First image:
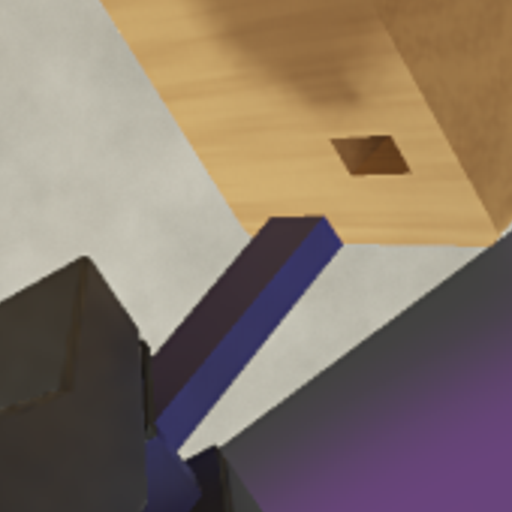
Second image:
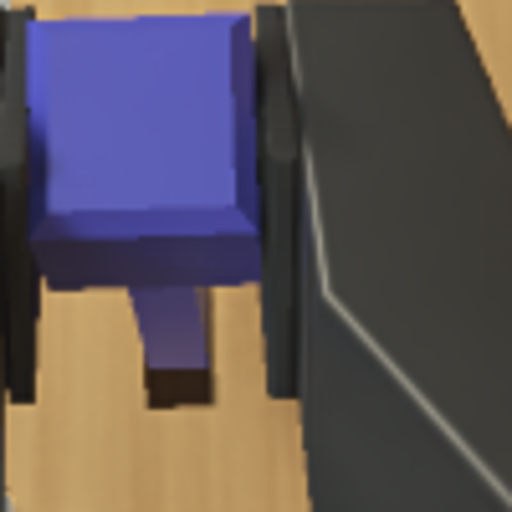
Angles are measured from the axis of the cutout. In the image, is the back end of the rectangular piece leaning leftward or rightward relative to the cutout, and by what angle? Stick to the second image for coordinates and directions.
Leftward, 3°
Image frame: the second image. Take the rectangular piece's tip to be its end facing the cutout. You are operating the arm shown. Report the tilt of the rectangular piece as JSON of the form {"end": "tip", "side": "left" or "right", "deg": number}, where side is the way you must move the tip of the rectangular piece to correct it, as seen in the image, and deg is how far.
{"end": "tip", "side": "left", "deg": 3}
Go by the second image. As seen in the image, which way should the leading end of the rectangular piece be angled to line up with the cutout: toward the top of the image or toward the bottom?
bottom
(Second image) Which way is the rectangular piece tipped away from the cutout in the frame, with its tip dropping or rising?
rising
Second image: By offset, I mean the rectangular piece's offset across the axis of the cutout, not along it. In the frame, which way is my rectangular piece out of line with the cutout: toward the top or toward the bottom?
bottom
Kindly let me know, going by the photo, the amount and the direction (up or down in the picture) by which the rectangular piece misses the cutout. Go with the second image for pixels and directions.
Down, 1 mm
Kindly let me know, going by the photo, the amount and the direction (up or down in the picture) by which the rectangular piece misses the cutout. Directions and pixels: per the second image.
Down, 1 mm
